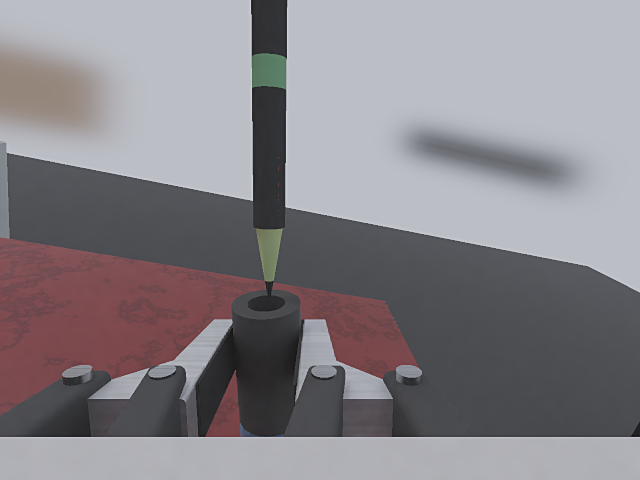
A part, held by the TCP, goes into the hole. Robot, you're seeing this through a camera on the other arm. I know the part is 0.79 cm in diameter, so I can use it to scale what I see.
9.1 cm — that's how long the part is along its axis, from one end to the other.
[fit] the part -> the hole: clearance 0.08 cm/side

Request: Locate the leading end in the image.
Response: [269, 297]

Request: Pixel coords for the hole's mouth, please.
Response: [266, 303]

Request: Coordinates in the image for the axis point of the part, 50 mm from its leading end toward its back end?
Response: [269, 93]

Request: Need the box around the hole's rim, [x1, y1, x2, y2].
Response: [247, 295, 285, 311]

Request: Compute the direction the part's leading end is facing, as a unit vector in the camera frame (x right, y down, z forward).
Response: [-0.03, 0.98, 0.22]

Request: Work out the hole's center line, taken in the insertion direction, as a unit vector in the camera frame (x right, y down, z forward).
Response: [0.00, 0.96, 0.27]

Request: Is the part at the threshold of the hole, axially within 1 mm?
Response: yes

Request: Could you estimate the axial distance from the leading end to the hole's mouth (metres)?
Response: 0.0002 m

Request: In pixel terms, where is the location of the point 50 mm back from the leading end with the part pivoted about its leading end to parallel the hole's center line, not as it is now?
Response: [261, 91]

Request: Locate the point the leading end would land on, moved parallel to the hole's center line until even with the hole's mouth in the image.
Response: [269, 297]

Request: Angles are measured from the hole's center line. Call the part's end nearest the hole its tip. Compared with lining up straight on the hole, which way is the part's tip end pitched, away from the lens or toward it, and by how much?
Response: Toward the lens, 3°

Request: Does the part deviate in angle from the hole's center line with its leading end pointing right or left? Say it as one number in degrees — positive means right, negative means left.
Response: -2

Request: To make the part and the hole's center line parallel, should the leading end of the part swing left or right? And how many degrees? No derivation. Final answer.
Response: right, 2°

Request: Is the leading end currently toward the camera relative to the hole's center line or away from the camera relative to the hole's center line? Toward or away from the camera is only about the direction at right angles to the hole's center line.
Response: away

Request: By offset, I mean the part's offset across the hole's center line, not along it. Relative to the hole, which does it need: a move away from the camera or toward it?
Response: toward
